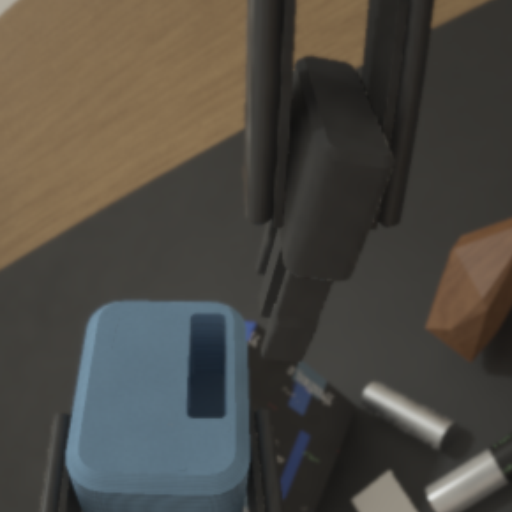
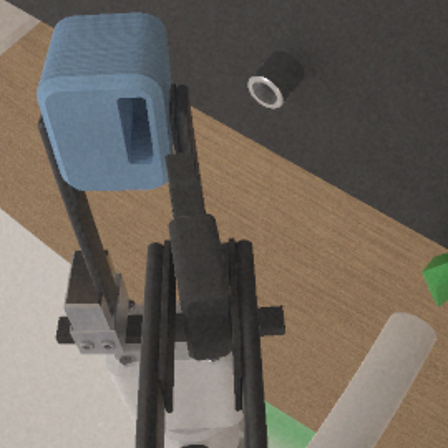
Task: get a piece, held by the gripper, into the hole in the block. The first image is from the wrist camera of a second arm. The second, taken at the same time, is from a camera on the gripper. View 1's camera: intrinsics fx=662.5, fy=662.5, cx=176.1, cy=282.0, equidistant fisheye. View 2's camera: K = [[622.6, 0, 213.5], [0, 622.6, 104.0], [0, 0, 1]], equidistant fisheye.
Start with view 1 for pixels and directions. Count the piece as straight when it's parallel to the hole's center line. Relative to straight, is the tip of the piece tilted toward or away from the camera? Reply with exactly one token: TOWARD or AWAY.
TOWARD
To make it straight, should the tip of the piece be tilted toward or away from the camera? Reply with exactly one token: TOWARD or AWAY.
AWAY
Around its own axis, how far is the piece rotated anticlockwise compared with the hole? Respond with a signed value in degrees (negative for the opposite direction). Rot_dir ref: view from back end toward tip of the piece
0
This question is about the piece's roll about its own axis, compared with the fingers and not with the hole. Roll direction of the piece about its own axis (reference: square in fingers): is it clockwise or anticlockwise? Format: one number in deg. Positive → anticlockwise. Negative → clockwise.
0
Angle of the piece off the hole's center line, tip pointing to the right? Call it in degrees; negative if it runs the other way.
-8
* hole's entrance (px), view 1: (207, 362)
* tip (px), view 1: (278, 310)
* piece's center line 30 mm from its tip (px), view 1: (327, 152)
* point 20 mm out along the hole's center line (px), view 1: (207, 283)
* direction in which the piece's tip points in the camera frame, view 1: [-0.12, 0.72, 0.69]
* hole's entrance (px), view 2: (136, 132)
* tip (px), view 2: (182, 184)
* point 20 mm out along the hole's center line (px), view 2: (131, 198)
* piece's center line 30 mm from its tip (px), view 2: (203, 297)
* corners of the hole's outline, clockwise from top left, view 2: (116, 98), (145, 97), (155, 163), (129, 164)
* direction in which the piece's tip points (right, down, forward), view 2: [-0.17, -0.66, 0.73]
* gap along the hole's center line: 15.4 mm
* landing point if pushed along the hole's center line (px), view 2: (182, 134)
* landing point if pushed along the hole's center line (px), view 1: (270, 369)
